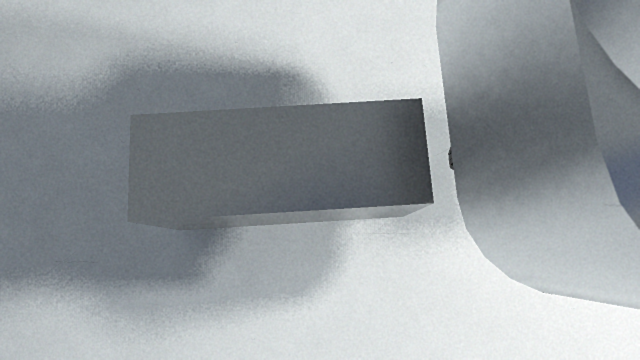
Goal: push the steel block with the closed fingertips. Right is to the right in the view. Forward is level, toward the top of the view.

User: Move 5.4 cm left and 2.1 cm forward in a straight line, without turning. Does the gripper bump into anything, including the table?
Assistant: Yes
